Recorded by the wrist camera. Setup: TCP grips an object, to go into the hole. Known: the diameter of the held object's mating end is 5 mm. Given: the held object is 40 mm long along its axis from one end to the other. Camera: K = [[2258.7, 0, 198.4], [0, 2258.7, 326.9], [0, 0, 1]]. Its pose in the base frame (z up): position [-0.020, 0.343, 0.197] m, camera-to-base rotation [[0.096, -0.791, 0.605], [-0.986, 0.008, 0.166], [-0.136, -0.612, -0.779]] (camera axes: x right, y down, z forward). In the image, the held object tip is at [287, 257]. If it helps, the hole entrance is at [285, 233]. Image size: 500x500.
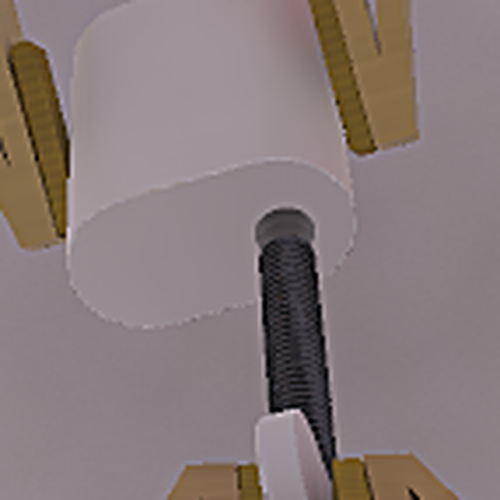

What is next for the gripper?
It's lined up and straight, so guide it straight in.
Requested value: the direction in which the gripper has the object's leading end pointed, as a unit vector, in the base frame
[0.96, 0.15, -0.25]
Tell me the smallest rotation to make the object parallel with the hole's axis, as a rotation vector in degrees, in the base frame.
[0, 0, 0]
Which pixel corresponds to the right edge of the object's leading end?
[315, 254]
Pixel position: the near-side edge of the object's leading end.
[284, 234]
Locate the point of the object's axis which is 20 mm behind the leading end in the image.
[299, 405]
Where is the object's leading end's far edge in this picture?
[289, 280]
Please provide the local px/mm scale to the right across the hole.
11.6
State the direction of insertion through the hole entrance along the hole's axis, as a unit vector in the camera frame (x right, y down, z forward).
[-0.03, -0.60, 0.80]
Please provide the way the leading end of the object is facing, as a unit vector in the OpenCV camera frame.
[-0.02, -0.60, 0.80]
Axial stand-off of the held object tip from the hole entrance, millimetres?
4 mm
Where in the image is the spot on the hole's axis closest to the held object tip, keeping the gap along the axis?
[287, 257]
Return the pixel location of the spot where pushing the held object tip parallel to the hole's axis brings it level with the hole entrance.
[284, 233]
